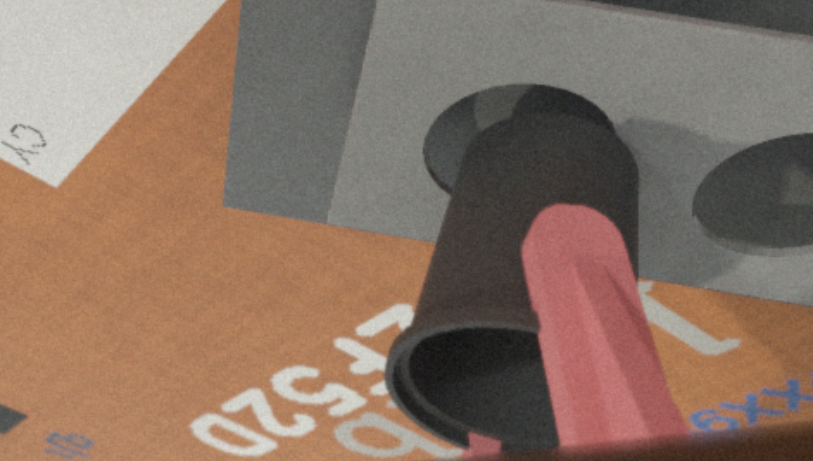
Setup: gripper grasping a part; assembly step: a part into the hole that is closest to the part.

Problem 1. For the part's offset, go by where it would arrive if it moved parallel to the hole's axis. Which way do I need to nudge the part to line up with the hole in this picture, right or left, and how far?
Left, 3.7 mm
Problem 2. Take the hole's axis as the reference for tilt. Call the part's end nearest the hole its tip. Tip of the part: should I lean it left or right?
Left.
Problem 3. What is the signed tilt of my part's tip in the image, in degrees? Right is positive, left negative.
7.2°
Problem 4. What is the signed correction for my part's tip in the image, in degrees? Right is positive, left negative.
-7.2°
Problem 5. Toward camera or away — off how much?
2.9 mm away from the camera.
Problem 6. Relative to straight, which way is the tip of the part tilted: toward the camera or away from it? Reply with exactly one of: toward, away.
away
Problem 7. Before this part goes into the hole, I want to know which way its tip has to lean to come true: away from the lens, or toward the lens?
Toward the lens
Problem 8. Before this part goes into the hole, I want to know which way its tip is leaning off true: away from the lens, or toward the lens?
Away from the lens
